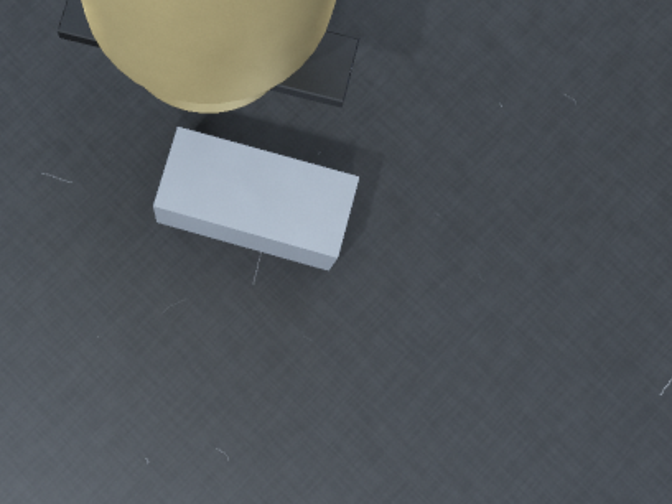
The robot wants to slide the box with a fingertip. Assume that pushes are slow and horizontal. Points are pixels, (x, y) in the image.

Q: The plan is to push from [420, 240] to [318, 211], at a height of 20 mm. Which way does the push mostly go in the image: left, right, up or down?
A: left

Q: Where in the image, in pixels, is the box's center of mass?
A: [254, 200]

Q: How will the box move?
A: It slides along with almost no turn.
